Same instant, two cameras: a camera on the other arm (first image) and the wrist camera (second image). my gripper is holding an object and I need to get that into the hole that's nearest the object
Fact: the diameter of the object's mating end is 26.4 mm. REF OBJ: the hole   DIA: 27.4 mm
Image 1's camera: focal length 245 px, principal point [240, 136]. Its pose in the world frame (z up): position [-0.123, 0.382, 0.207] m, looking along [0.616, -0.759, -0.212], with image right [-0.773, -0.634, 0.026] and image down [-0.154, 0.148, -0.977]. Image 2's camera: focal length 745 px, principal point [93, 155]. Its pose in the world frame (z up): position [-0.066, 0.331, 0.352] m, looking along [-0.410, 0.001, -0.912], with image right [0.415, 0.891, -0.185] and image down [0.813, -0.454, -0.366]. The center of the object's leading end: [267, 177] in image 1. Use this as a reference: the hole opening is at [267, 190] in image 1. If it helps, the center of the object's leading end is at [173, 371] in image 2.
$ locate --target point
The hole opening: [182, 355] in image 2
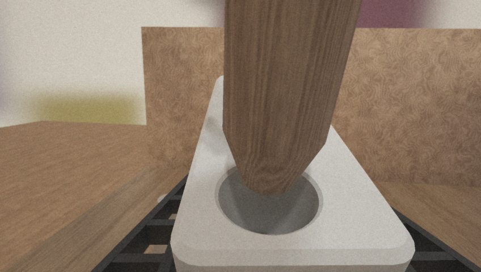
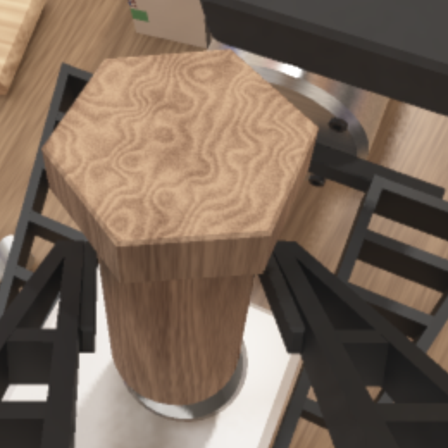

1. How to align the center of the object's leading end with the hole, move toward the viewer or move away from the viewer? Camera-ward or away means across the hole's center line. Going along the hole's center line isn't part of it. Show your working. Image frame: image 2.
Image 2: tip at [173, 371], hole at [182, 355]
Image 1: tip at [267, 177], hole at [267, 190]
Let g be the gap along the axis, d the offset away from image 2's camera, and s the offset to the right in image 2
s ≈ -1.2 mm
In image 2 it looks -3.6 mm out along the axis: 0.37 g + 0.93 d + 0.01 s = -3.6
In image 1 it looks 3.9 mm out along the axis: 0.75 g - 0.62 d - 0.24 s = 3.9
Solving: g = 1.2 mm, d = -4.3 mm
Answer: Away
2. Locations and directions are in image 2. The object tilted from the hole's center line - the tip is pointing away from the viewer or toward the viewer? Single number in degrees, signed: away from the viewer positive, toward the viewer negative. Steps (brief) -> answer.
Tip at [173, 371]
50 mm back along its center line: [176, 257]
If it were straight, that would be at [193, 263]
The difference has a component of 3.4 px away from the viewer
At about 5.26 px/mm, that's 3.4 / 5.26 = 0.6 mm
Its tail end leans asin(0.6 / 50) = 1° that way, so its tip points toward the viewer
Answer: -1
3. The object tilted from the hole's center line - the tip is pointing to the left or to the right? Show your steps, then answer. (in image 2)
Tip at [173, 371]
50 mm back along its center line: [176, 257]
If it were straight, that would be at [193, 263]
The difference has a component of 17.7 px to the left
At about 6.02 px/mm, that's 17.7 / 6.02 = 2.9 mm
Its tail end leans asin(2.9 / 50) = 3° that way, so its tip points to the right
Answer: Right
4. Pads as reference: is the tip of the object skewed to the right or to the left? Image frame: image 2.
Right
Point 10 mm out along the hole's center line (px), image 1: [269, 160]
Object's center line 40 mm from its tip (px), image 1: [287, 26]
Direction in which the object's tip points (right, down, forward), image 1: [-0.05, 0.87, 0.49]
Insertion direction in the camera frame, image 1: [0.01, 0.87, 0.49]
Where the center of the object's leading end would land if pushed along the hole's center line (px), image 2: [173, 372]
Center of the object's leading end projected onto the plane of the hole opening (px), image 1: [266, 180]
